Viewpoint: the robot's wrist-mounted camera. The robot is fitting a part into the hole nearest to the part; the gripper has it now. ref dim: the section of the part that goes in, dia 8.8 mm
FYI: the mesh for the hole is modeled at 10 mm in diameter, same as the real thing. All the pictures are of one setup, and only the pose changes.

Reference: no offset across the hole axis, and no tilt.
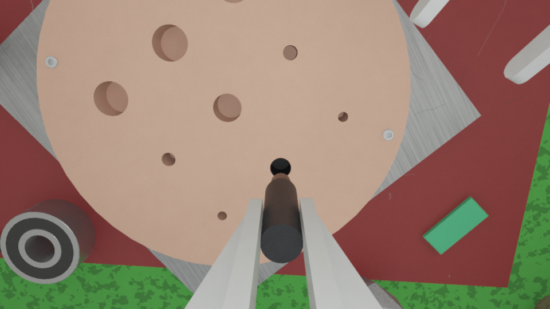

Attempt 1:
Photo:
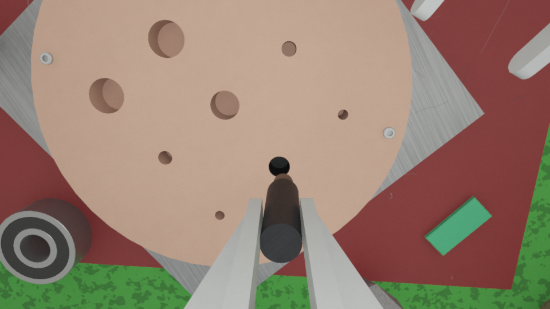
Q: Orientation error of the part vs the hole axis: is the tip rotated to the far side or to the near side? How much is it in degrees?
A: 0°

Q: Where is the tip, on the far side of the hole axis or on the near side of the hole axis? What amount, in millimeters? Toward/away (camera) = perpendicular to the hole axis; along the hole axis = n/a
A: 2 mm to the far side

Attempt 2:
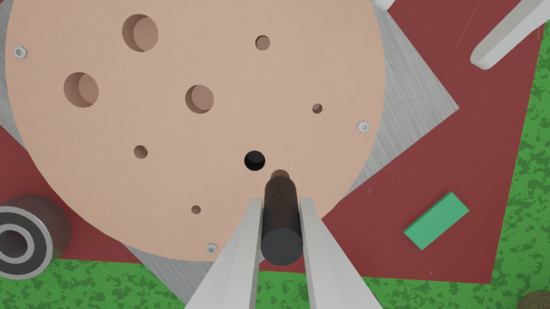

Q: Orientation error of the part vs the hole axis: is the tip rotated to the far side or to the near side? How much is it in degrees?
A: 3° to the near side

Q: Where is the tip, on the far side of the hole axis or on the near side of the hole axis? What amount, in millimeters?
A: 1 mm to the far side

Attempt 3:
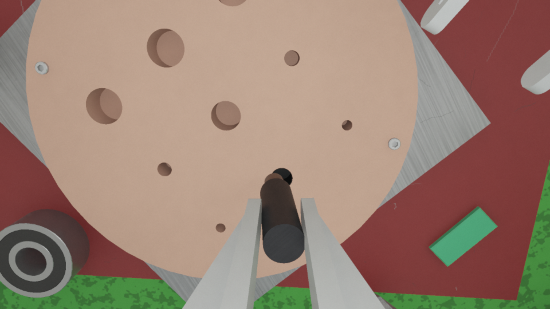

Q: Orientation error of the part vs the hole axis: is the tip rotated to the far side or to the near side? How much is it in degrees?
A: 0°

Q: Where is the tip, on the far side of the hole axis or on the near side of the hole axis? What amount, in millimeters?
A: 3 mm to the near side

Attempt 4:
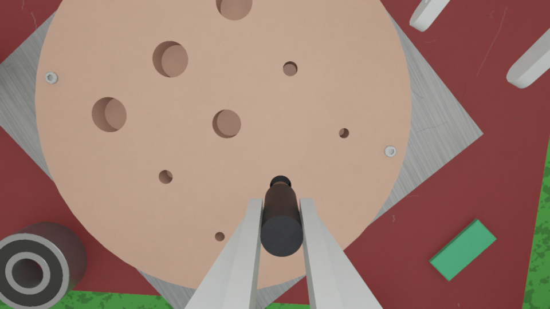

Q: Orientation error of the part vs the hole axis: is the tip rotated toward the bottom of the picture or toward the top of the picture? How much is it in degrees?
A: 0°

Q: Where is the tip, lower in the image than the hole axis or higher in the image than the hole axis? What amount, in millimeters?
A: 1 mm higher

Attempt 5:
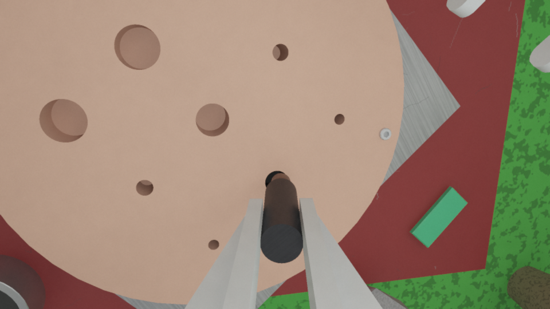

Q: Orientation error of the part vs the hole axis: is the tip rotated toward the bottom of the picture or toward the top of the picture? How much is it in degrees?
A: 0°

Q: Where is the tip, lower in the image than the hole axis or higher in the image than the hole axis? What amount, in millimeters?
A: 0 mm

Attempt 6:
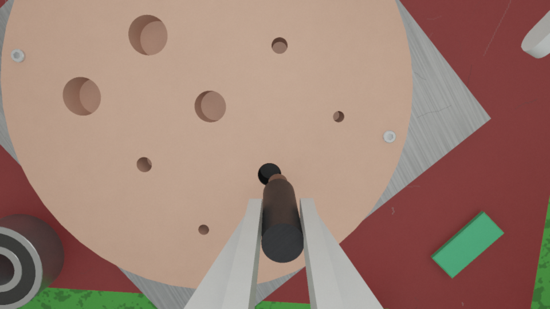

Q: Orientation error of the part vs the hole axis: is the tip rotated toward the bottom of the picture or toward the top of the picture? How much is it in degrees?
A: 5° up

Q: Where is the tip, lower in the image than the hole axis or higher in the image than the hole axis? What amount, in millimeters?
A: 4 mm lower

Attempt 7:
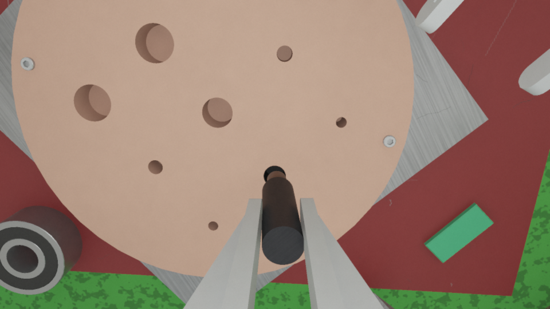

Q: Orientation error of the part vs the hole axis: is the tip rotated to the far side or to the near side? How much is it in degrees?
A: 0°

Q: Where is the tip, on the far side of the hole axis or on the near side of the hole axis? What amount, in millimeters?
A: 2 mm to the near side
